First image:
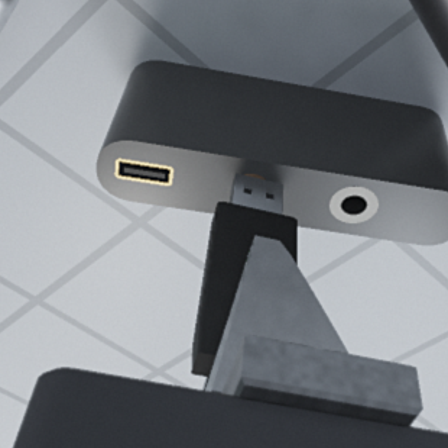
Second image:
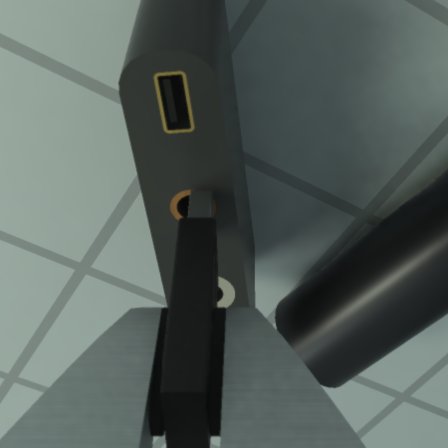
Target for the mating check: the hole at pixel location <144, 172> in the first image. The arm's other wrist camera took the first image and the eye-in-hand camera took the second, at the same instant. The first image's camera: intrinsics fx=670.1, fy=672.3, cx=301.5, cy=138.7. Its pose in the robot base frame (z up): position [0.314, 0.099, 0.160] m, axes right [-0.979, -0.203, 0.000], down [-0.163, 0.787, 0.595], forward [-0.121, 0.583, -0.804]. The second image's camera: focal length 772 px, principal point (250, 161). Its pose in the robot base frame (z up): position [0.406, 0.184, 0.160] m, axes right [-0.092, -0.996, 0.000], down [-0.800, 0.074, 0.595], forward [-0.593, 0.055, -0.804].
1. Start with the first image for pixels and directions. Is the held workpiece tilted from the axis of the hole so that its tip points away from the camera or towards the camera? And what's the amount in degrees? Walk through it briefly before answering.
If it were straight, the held workpiece would be seen about 41° from end-on
It's seen about 41° from end-on
Its back end leans 41 - 41 = 0°
=> 0°
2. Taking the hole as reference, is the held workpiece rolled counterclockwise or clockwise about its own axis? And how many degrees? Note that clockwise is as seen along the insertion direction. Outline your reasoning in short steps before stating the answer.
Across its tip, its midline runs from (233, 179) to (281, 190)
Matched to the hole, that would run from (232, 181) to (282, 188)
So it's rolled about 5° clockwise
=> clockwise, 5°
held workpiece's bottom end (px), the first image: (257, 184)
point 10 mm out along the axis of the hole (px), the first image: (135, 200)
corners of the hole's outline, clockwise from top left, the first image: (118, 160), (170, 168), (169, 183), (117, 175)
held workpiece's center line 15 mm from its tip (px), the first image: (254, 228)
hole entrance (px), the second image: (174, 103)
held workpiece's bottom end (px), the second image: (202, 212)
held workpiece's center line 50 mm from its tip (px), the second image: (186, 418)
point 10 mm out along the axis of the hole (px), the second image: (170, 133)
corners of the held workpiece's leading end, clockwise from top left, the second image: (190, 189), (212, 189), (214, 233), (192, 233)
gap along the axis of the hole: 0.1 mm
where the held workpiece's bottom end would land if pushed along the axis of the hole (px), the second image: (202, 211)
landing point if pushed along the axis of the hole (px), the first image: (257, 184)
